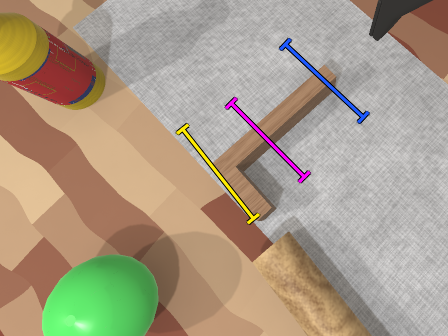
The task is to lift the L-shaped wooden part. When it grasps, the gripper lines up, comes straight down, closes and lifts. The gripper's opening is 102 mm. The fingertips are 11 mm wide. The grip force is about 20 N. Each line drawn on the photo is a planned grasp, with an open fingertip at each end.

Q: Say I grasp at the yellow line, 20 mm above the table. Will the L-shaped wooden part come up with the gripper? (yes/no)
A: no
